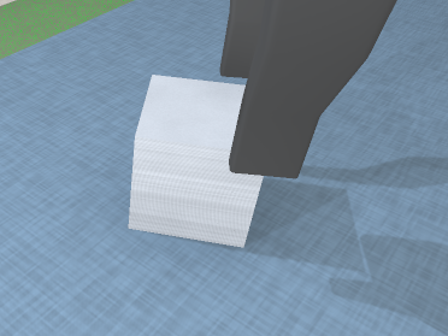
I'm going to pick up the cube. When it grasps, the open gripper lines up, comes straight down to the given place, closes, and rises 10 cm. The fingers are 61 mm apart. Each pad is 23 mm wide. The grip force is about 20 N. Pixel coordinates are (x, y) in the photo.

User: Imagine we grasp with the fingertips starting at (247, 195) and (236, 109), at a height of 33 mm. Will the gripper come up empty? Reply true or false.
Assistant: false
